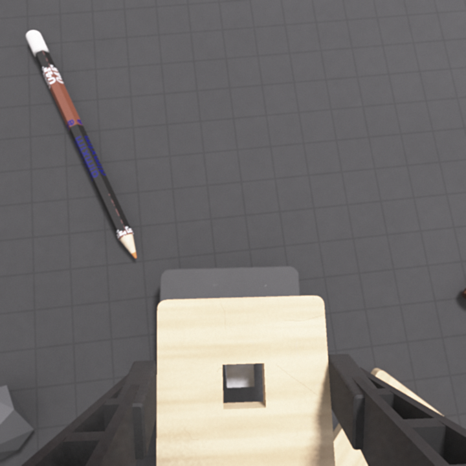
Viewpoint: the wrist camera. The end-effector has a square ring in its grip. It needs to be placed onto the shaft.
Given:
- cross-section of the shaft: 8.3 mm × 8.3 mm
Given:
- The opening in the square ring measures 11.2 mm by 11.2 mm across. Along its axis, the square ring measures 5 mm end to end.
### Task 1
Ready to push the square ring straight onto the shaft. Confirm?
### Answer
Yes. It's lined up and straight, so slide it straight on.
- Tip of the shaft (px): (240, 372)
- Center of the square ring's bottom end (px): (242, 380)
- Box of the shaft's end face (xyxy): [226, 358, 254, 387]
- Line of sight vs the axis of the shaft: 13.6°
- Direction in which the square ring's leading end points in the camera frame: [-0.03, 0.16, 0.99]

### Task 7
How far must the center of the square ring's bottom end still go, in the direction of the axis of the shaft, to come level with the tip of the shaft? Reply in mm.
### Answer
Unclear when looking along the axis: about 2 to 14 mm. A side view would help.
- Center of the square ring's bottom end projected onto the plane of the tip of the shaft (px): (240, 373)
